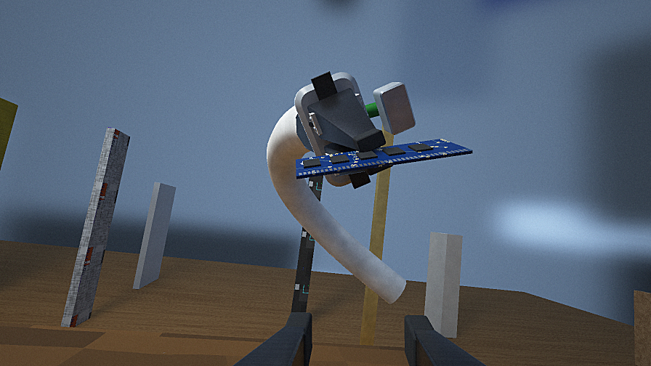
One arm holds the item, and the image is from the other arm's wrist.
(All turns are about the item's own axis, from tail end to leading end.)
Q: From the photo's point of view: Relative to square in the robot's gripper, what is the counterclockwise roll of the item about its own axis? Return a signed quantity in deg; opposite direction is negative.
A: -15
